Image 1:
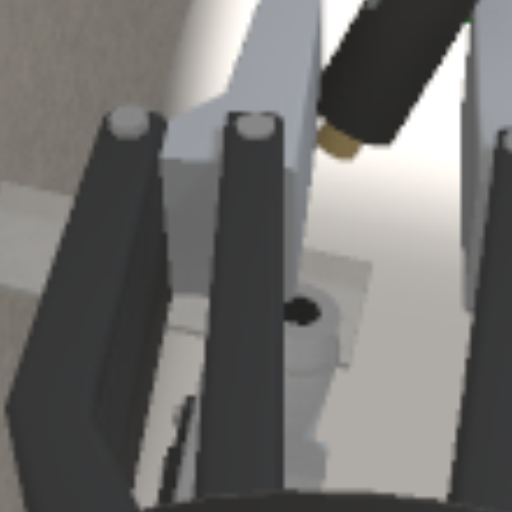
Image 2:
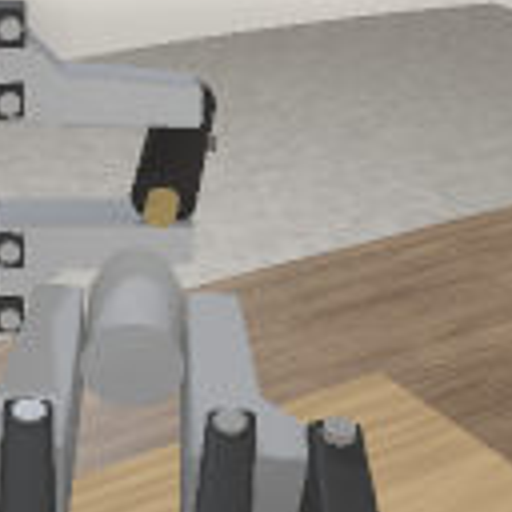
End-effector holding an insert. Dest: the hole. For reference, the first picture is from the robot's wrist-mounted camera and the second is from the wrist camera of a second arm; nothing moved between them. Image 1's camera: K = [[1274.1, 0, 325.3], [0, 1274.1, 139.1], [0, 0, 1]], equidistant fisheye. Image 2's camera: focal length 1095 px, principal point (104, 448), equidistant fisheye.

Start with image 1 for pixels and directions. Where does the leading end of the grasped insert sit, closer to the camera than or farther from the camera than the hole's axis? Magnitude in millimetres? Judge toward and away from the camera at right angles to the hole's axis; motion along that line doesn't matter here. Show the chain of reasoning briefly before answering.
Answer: Image 1: tip at (334, 148), hole at (297, 309)
Image 2: tip at (159, 216), hole at (137, 280)
Let g be the gap along the axis, d the offset away from image 1's camera, and s the offset to the right in image 1
s ≈ -1.3 mm
In image 1 it looks 24.2 mm out along the axis: 0.77 g + 0.64 d = 24.2
In image 2 it looks 3.9 mm across the axis (right is positive): 1.0 d - 0.09 s = 3.9
Solving: g = 28.3 mm, d = 3.8 mm
So: Farther, 3.8 mm
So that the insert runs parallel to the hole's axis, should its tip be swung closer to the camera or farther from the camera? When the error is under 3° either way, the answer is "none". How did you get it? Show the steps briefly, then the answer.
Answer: If it were straight, the insert would be seen about 58° from end-on
It's seen about 68° from end-on
Its rear end leans 68 - 58 = 10° farther from the camera, so its tip points closer to the camera
So: Farther
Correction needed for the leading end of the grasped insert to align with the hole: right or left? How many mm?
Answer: Right, 1.3 mm
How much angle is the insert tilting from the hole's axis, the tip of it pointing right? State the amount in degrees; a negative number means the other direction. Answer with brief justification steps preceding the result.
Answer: Tip at (334, 148)
20 mm back along its center line: (400, 36)
If it were straight, that would be at (366, 31)
The difference has a component of 34.1 px right
At about 7.12 px/mm, that's 34.1 / 7.12 = 4.8 mm
Its rear end leans asin(4.8 / 20) = 14° that way, so its tip points left
So: -14
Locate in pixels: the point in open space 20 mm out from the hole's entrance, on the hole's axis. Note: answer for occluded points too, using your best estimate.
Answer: (326, 209)
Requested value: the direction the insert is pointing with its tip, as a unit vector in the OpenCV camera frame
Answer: [-0.47, 0.80, 0.38]
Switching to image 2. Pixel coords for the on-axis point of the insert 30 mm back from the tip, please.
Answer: (179, 130)
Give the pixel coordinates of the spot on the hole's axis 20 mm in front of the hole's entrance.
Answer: (139, 229)
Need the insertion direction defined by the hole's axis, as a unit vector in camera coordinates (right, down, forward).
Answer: [-0.05, 0.63, -0.77]
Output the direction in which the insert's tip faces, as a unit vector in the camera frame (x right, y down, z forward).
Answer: [-0.19, 0.79, -0.58]
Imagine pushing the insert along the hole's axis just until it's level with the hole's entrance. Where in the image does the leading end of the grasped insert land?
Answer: (158, 286)
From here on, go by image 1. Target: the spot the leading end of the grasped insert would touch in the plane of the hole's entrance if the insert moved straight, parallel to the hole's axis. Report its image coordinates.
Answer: (293, 292)
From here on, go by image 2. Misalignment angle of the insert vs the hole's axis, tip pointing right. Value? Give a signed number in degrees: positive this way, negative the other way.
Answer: -8
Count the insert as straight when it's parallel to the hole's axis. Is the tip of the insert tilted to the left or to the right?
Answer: The tip is tilted to the left.
